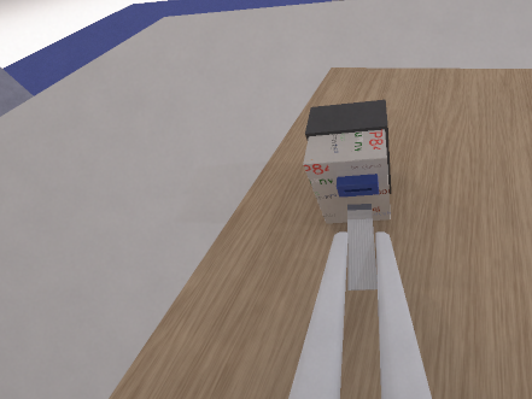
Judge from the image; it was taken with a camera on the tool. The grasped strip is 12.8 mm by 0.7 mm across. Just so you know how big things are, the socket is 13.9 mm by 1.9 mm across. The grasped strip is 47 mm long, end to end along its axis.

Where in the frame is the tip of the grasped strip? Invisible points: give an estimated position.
[359, 204]

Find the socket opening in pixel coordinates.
[357, 190]

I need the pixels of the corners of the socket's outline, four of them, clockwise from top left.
[344, 190], [371, 188], [371, 190], [344, 192]

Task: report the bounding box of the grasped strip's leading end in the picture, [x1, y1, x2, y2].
[347, 203, 371, 205]

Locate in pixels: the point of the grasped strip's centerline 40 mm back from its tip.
[362, 274]

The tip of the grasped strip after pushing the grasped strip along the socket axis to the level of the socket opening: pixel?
[359, 202]

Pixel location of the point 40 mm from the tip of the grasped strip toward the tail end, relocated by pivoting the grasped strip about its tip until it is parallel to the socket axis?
[358, 274]

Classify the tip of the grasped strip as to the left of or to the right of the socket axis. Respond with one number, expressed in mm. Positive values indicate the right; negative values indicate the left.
0.9

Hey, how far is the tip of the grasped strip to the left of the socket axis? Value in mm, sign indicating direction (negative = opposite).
-0.9

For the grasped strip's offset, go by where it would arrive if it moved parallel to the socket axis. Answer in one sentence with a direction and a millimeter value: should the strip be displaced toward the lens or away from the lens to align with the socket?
It should be displaced 9.6 mm toward the lens.

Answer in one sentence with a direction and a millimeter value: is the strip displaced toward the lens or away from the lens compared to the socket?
It is displaced 9.6 mm away from the lens.

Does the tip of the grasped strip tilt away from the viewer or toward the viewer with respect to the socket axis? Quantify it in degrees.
away, 1°

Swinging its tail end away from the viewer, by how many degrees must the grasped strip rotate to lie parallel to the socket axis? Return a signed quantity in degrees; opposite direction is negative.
1

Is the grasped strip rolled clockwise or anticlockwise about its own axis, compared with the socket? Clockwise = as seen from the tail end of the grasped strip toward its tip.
clockwise

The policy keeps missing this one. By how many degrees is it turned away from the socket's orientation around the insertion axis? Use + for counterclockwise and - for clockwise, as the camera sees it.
-6°
